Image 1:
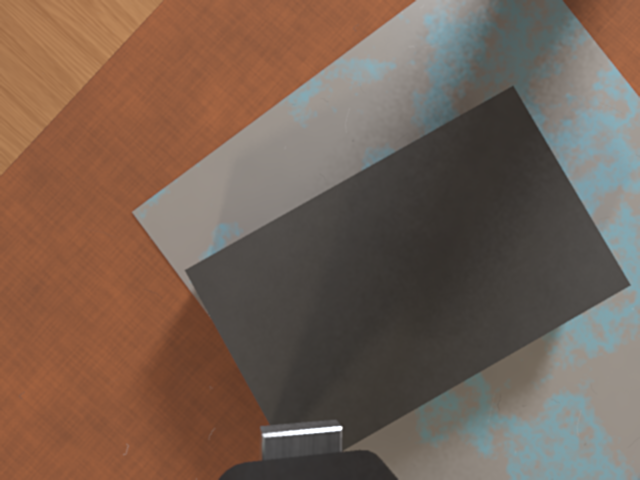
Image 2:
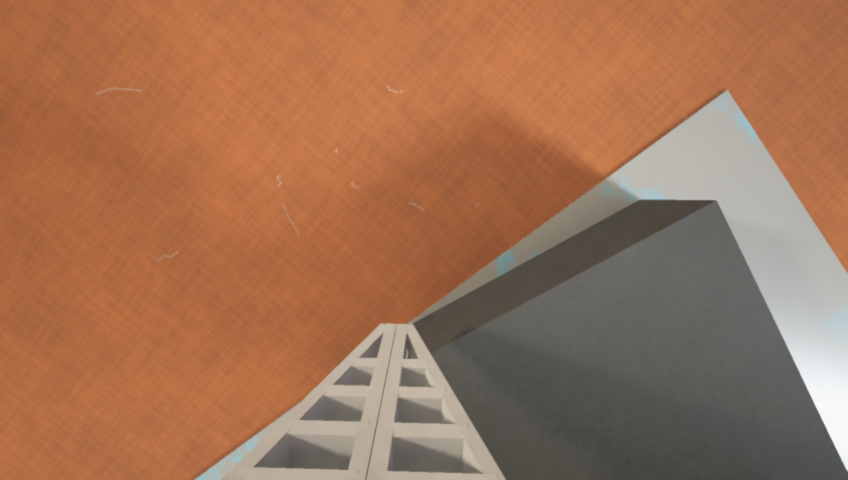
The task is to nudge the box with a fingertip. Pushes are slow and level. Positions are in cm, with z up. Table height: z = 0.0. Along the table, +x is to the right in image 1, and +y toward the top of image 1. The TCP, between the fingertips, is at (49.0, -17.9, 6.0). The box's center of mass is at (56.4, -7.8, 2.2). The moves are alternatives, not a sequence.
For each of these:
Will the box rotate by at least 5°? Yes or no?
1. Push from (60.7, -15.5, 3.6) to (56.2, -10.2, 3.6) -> Yes
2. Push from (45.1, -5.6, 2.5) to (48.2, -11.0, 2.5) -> Yes
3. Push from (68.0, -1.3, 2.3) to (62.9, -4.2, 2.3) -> No
